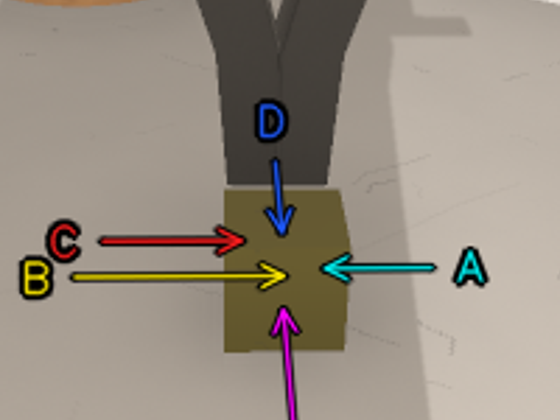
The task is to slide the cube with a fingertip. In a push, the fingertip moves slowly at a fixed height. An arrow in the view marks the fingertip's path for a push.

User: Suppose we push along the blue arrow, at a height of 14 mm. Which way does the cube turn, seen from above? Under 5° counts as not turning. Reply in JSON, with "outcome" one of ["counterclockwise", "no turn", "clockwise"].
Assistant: {"outcome": "no turn"}
